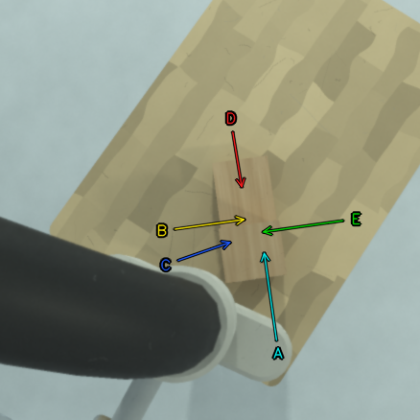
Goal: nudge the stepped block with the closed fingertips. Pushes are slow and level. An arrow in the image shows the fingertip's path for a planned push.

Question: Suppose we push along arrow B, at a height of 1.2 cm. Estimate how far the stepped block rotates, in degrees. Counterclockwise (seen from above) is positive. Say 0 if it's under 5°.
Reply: -23
